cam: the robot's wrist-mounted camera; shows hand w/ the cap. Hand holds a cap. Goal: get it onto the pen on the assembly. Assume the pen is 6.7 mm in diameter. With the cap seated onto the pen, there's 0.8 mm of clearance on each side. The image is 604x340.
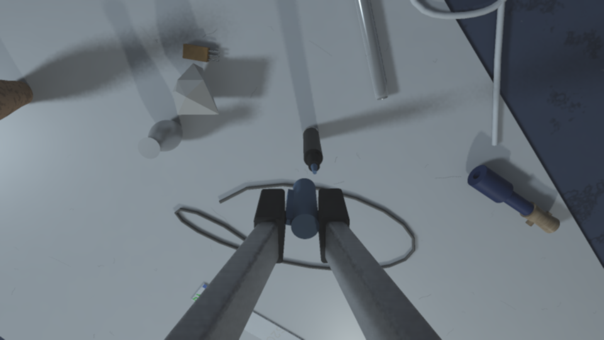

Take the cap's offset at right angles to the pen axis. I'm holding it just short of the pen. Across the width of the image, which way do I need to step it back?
To the right.
